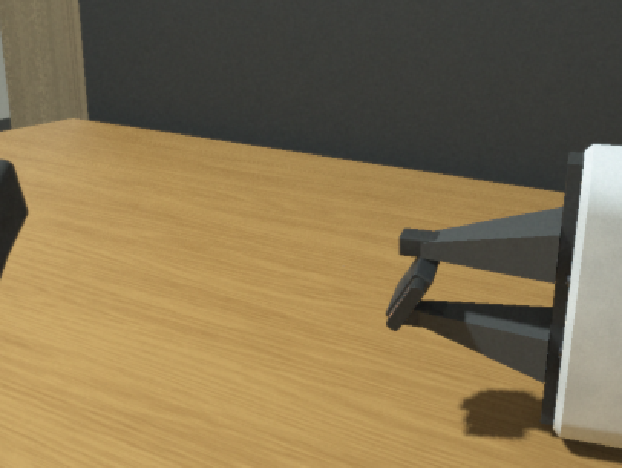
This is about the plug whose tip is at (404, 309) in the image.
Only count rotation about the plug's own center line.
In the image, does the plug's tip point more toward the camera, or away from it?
Toward

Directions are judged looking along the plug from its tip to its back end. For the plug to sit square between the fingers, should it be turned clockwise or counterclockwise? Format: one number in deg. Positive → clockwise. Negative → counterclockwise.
-29.7

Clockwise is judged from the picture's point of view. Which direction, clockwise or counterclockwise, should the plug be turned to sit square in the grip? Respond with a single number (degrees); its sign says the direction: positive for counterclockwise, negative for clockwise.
29.7

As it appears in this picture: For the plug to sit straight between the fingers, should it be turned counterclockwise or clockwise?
Counterclockwise

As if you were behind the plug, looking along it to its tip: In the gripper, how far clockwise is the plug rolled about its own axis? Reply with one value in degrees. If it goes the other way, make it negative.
-29.7
